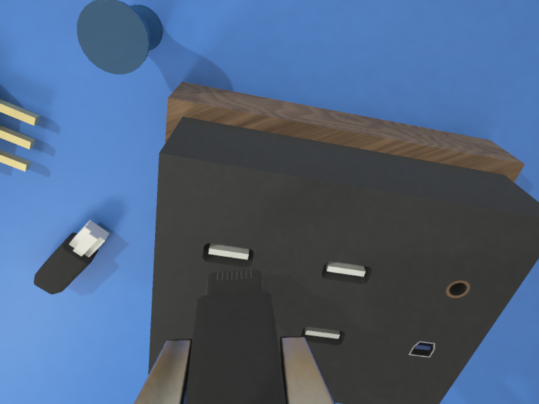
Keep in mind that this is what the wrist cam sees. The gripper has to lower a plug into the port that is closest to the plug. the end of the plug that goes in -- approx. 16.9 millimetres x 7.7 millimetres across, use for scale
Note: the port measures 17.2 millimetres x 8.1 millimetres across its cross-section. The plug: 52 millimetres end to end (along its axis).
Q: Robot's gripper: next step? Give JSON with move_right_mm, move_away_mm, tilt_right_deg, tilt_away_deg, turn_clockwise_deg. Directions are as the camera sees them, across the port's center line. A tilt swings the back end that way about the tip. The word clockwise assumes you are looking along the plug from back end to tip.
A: {"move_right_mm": -3.1, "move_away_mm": -0.1, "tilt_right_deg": -5, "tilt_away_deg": -2, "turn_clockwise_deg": 11}
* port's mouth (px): [228, 255]
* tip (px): [234, 279]
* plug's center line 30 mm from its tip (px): [235, 365]
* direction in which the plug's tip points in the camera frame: [-0.08, -0.53, 0.84]
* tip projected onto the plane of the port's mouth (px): [237, 256]
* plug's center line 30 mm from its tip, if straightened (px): [225, 362]
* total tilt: 5°
